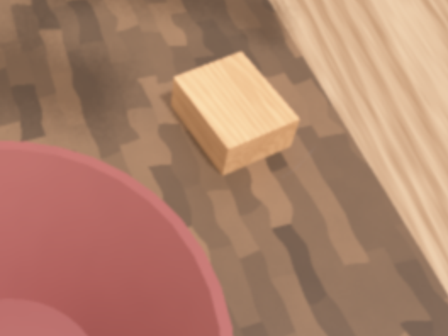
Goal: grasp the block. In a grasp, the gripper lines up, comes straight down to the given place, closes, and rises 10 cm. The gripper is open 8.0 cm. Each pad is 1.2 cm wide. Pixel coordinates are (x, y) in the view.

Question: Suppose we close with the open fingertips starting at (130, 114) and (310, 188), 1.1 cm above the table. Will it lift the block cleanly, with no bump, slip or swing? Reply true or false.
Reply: false
